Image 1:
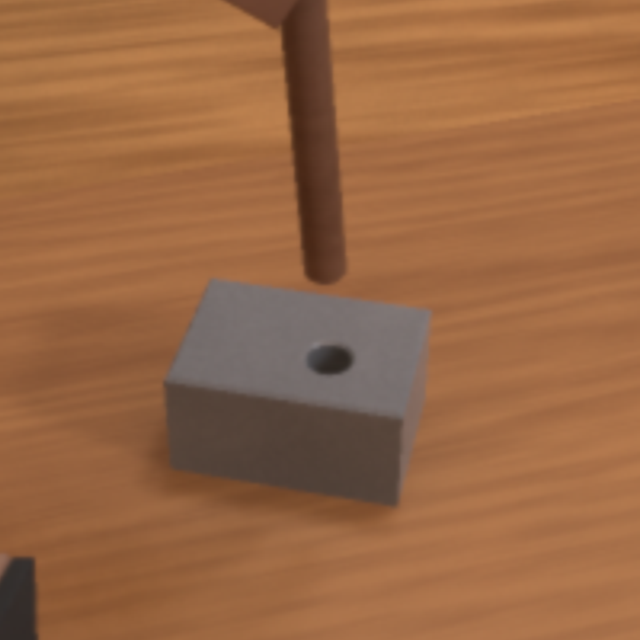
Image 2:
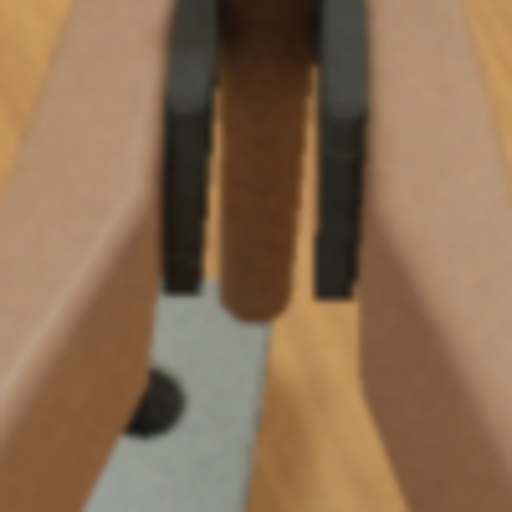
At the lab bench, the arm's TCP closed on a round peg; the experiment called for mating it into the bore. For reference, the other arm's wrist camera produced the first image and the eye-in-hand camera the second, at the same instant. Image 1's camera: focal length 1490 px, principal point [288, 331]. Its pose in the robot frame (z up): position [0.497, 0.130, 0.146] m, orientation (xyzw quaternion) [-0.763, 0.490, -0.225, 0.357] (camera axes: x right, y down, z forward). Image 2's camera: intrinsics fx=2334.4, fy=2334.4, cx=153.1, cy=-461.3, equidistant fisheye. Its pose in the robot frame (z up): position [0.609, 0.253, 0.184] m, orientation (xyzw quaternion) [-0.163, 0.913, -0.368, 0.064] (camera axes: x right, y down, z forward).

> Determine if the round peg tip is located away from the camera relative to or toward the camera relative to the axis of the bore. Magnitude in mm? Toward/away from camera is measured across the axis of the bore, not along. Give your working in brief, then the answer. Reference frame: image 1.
Image 1: leading end at [325, 274], bore at [329, 357]
Image 2: leading end at [254, 293], bore at [144, 401]
Let g be the gap along the axis, d the offset away from image 1's camera, and s the offset to the right in image 1
s ≈ -0.5 mm
In image 1 it looks 9.9 mm out along the axis: 0.75 g + 0.66 d = 9.9
In image 2 it looks 7.6 mm across the axis (right is positive): -1.0 d - 0.05 s = 7.6
Solving: g = 19.9 mm, d = -7.6 mm
=> Toward, 7.6 mm
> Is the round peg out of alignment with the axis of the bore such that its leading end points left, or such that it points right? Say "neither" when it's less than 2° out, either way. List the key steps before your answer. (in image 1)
Leading end at [325, 274]
30 mm back along its center line: [306, 48]
If it were straight, that would be at [328, 51]
The difference has a component of 22.1 px left
At about 9.39 px/mm, that's 22.1 / 9.39 = 2.4 mm
Its top leans asin(2.4 / 30) = 5° that way, so its leading end points right
=> Right
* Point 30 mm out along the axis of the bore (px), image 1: [331, 167]
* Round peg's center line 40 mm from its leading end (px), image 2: [268, 31]
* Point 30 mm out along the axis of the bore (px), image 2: [143, 225]
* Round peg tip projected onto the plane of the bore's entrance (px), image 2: [244, 402]
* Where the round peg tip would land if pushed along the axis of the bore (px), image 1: [324, 396]
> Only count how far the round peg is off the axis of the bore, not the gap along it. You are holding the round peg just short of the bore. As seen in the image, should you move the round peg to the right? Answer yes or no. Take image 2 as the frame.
No
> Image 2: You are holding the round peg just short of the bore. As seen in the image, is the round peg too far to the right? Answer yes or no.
Yes
